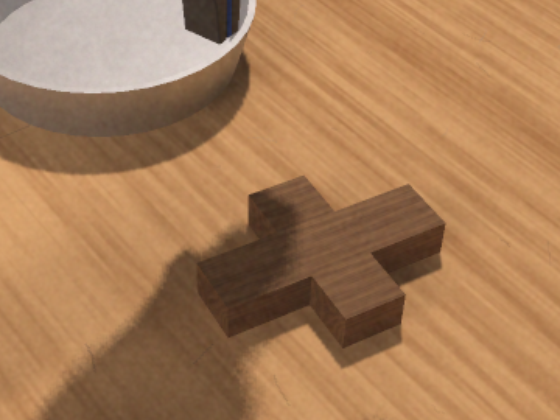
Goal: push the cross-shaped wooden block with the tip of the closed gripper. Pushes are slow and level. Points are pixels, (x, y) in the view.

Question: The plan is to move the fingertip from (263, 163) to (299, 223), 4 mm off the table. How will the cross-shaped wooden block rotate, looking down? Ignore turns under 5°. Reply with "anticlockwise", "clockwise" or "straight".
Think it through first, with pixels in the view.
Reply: In the view, it goes mostly down.
The center of mass is at (322, 257). Projected to the push's height, it's at (321, 264).
The push's line passes through the center of mass.
Pushing down, through the center of mass, slides it with almost no turn.
Answer: straight
